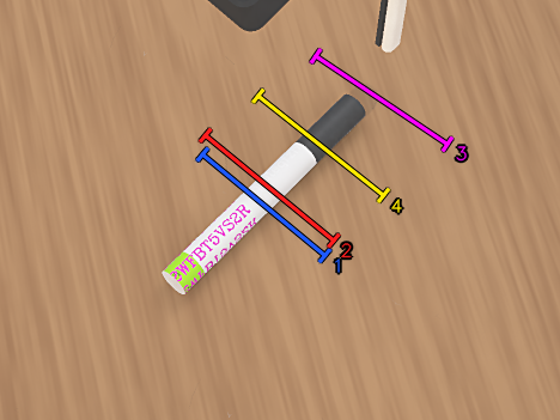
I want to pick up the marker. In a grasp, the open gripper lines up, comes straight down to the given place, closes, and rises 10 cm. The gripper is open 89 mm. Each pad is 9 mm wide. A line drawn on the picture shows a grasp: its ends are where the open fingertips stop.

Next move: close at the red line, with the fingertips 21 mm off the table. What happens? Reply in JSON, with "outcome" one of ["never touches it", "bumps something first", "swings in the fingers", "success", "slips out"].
{"outcome": "never touches it"}
